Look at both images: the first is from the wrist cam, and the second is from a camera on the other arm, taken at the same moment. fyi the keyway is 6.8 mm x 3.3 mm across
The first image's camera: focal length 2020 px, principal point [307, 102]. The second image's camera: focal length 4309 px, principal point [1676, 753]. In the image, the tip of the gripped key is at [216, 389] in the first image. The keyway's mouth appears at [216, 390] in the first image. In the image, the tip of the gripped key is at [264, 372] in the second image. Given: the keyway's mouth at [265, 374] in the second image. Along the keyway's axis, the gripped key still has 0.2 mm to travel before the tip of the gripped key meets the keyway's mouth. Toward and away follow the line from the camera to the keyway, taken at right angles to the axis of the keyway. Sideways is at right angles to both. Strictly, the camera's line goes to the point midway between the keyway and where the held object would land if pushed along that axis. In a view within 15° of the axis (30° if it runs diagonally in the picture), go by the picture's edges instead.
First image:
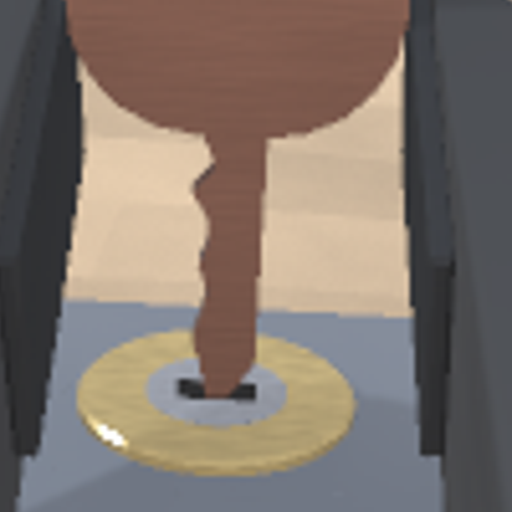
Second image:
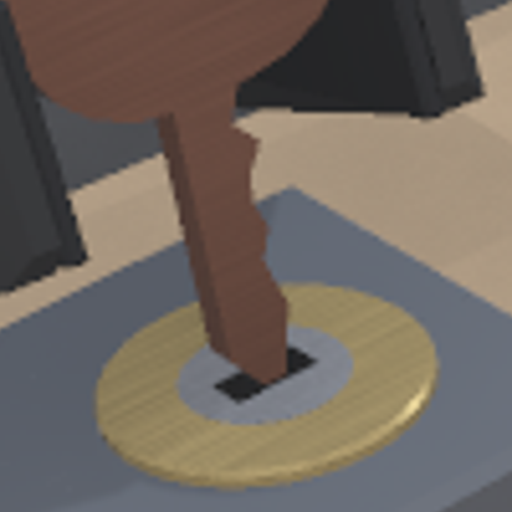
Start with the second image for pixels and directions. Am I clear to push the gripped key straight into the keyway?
Yes. It's lined up and straight, so push it straight in.
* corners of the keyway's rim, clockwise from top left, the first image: [177, 379], [257, 383], [256, 402], [175, 398]
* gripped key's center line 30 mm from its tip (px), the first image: [235, 53]
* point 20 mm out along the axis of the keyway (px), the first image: [228, 172]
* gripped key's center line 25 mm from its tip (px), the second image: [195, 66]
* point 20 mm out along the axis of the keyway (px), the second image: [210, 132]
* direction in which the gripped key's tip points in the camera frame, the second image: [-0.03, 0.76, 0.65]
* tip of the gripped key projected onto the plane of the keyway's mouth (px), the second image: [265, 374]
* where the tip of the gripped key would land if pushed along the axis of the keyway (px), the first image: [216, 390]
